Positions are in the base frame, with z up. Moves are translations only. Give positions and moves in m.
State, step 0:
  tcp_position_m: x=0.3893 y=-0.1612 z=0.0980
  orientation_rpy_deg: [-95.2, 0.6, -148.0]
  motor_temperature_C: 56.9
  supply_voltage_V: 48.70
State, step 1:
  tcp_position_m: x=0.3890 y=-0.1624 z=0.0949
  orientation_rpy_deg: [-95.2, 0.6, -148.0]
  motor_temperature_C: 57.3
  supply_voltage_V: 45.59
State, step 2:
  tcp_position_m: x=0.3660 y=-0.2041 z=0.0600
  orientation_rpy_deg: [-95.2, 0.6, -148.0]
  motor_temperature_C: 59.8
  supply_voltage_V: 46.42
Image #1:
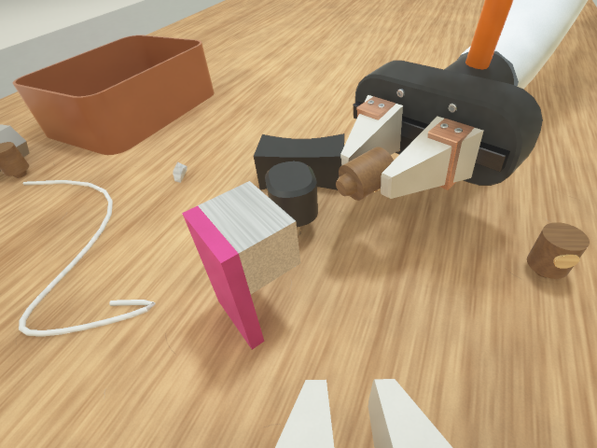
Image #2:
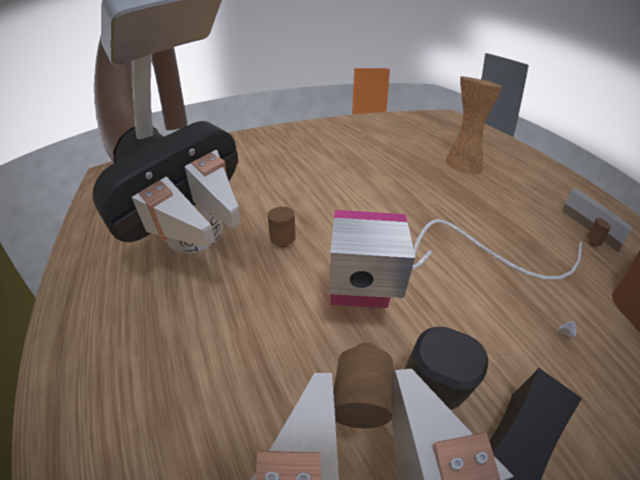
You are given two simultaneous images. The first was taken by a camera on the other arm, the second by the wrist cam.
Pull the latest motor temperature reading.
59.8 C
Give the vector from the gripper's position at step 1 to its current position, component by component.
x=-0.0230 y=-0.0417 z=-0.0349
